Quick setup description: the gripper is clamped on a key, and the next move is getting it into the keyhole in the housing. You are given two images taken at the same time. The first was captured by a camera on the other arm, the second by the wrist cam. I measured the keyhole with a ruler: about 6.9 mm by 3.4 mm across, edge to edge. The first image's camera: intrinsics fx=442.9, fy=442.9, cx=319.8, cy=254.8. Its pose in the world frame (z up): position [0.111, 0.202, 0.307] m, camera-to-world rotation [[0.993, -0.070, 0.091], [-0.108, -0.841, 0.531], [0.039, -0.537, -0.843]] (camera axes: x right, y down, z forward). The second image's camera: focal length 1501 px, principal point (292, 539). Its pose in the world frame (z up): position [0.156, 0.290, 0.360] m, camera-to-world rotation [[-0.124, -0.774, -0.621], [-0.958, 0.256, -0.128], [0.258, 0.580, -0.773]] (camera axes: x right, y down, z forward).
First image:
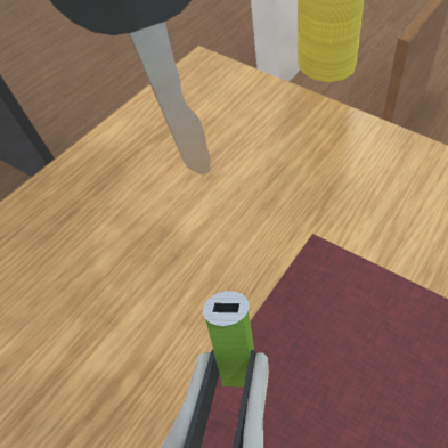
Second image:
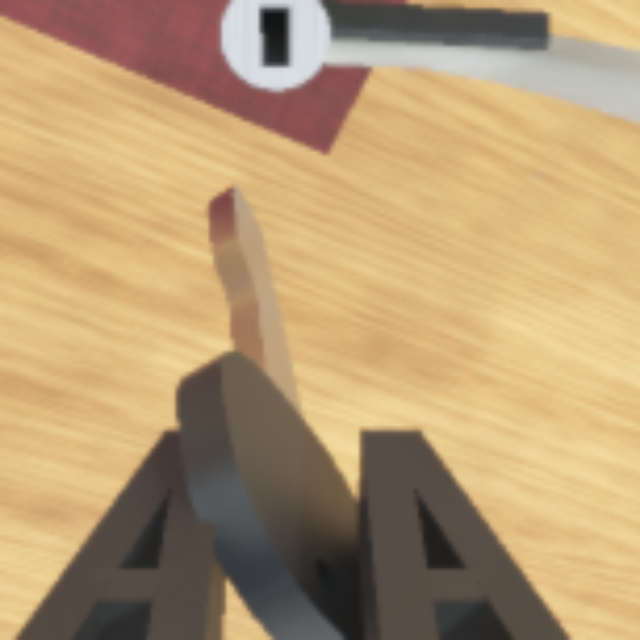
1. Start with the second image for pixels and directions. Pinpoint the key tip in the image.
(228, 198)

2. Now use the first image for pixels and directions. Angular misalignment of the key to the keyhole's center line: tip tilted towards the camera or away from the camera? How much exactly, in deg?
away, 6°

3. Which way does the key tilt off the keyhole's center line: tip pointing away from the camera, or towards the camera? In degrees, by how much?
away, 6°

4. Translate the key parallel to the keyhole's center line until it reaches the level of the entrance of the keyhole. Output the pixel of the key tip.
(228, 297)

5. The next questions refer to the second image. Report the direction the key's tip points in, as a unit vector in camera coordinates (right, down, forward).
[-0.14, -0.71, 0.70]

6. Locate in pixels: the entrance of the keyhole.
(275, 36)

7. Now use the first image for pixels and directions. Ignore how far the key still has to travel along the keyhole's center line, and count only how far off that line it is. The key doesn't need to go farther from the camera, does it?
No, it doesn't.

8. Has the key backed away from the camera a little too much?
Yes

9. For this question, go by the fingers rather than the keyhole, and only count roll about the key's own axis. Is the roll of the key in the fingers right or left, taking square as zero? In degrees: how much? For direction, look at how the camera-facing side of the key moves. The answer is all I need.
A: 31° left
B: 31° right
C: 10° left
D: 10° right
B

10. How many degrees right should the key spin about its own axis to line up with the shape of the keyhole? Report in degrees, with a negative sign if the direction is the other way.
-31

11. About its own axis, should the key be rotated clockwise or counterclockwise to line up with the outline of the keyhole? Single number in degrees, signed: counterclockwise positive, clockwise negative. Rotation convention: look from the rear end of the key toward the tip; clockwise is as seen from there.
-31

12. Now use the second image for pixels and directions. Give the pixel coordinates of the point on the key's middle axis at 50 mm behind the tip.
(310, 607)

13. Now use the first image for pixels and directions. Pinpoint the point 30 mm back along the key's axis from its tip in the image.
(146, 24)

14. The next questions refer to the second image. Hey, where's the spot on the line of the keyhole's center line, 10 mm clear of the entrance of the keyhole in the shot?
(274, 70)

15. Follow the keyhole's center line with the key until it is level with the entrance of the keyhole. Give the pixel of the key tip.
(240, 36)

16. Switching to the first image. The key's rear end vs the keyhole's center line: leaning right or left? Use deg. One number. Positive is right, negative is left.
-9

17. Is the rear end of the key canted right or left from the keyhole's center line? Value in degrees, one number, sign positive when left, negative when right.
9

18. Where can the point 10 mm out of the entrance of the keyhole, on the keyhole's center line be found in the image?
(220, 281)

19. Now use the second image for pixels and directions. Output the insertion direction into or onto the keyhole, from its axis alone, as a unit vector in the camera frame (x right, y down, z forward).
[0.00, -0.63, 0.78]

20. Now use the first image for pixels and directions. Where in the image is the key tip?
(203, 170)

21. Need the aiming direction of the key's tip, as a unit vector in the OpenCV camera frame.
[0.11, 0.63, 0.77]

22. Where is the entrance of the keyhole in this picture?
(226, 307)

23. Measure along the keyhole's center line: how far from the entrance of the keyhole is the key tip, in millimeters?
40.0 mm
